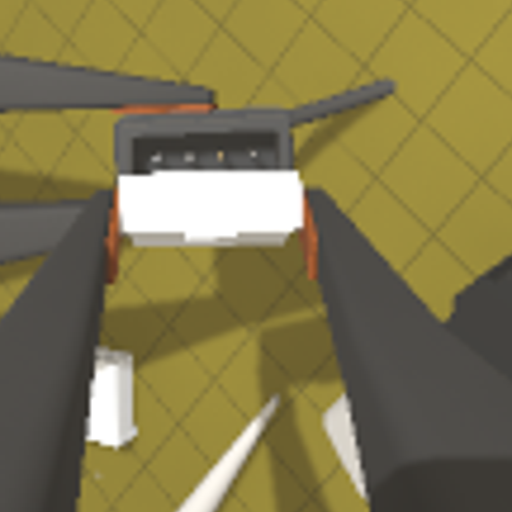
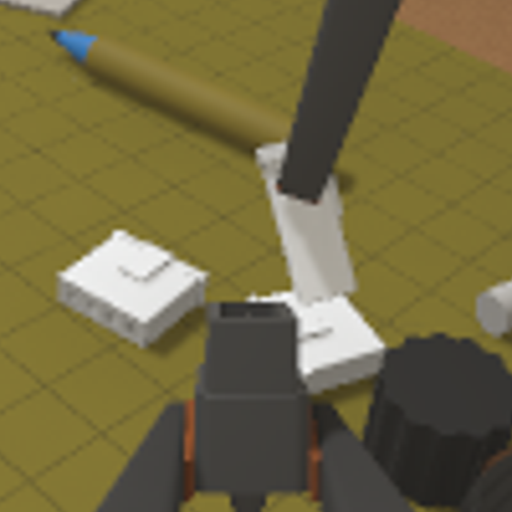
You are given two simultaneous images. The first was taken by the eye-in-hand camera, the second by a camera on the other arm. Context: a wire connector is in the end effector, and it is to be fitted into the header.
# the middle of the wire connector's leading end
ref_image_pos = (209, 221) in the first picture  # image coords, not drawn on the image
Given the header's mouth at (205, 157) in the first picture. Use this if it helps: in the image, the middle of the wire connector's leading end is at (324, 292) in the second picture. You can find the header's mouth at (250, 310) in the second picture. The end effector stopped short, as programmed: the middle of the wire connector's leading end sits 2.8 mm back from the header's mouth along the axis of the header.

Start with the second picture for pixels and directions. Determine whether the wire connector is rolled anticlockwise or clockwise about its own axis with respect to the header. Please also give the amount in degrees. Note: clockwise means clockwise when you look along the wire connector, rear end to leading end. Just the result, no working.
clockwise, 2 deg

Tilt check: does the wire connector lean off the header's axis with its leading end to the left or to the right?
right

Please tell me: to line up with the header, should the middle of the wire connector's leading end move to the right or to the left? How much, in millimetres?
left, 11.3 mm

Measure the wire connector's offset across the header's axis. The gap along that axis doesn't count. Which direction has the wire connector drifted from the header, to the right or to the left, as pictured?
It has drifted to the right.
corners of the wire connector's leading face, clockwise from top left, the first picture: (134, 199), (283, 196), (284, 244), (133, 247)
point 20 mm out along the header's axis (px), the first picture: (207, 166)
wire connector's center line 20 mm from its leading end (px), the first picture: (211, 204)
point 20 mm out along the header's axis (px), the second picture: (251, 179)
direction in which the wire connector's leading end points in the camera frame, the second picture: [0.26, 0.97, 0.02]
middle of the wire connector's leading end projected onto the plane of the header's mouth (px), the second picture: (324, 310)
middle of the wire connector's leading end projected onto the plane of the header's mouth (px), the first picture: (209, 219)
